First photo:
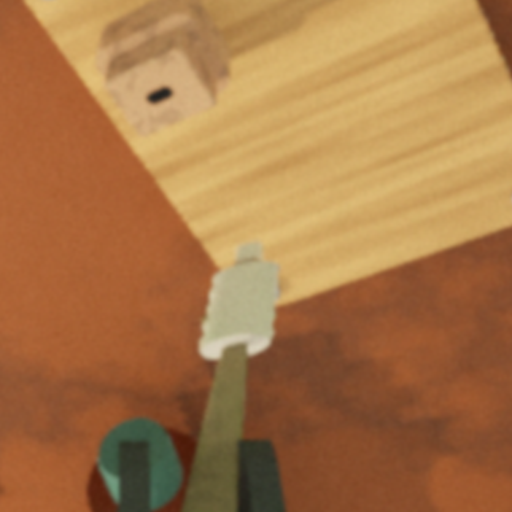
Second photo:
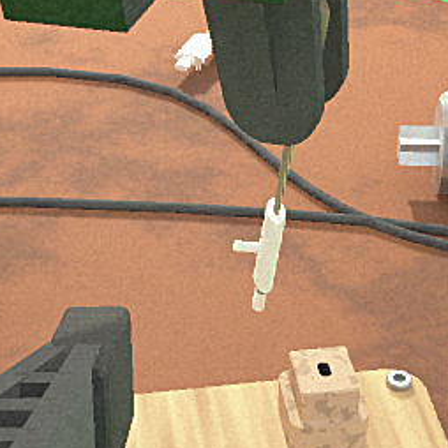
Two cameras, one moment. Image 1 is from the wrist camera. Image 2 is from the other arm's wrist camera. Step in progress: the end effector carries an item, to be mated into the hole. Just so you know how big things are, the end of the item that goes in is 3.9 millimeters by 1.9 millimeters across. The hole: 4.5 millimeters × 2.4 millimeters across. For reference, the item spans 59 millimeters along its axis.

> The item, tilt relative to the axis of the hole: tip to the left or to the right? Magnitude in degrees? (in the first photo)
right, 6°

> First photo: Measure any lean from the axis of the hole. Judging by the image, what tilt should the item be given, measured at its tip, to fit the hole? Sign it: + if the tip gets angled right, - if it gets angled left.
-6°

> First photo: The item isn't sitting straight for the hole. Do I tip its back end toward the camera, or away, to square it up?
Away

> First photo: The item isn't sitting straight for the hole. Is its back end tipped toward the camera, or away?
Toward

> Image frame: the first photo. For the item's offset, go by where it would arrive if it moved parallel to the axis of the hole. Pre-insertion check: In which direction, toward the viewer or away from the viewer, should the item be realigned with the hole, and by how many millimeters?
Toward the viewer, 9 mm

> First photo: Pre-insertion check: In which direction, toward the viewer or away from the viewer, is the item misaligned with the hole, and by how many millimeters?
Away from the viewer, 9 mm

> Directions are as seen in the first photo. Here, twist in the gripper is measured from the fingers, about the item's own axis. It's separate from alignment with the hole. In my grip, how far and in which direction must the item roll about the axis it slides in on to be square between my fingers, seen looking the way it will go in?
24° clockwise

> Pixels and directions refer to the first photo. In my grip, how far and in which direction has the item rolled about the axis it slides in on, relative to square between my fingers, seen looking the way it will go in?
24° counterclockwise

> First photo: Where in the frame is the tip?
[250, 248]

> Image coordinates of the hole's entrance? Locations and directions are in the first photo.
[159, 95]

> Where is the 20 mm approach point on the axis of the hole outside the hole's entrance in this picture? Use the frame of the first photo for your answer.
[150, 178]

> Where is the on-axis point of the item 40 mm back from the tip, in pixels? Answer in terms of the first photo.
[214, 477]

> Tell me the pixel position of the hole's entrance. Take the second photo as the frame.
[324, 369]

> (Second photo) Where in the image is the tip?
[258, 305]

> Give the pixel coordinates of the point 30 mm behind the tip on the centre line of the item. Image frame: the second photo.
[285, 161]

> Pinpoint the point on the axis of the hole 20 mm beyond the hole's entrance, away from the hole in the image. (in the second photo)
[328, 287]

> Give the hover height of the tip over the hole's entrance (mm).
23 mm

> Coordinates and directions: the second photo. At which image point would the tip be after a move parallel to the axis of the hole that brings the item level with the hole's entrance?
[256, 401]

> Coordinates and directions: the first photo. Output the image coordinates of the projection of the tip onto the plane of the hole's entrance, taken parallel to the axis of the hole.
[248, 146]

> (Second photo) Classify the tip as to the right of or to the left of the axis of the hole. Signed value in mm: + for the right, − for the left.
-13
